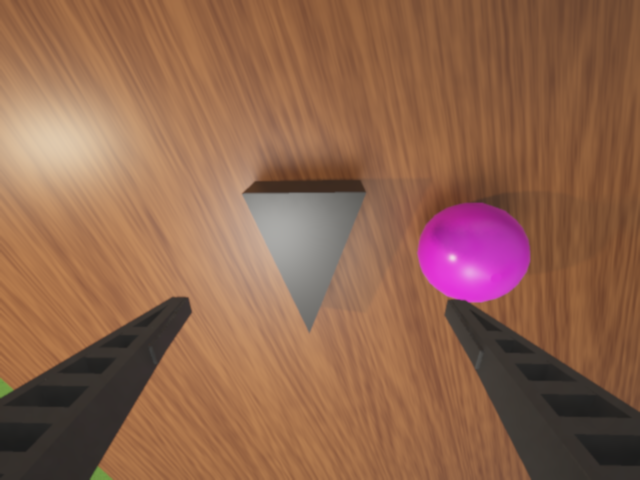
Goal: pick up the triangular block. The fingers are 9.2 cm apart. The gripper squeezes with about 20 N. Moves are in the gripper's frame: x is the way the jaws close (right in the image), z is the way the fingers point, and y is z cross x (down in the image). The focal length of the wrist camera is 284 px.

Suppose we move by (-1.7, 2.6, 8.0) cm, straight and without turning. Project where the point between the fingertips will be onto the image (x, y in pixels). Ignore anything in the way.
(296, 261)

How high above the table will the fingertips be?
3.0 cm

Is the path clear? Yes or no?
Yes

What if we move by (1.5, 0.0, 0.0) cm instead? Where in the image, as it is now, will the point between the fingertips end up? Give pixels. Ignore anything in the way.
(359, 306)

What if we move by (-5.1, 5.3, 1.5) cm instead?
(215, 373)
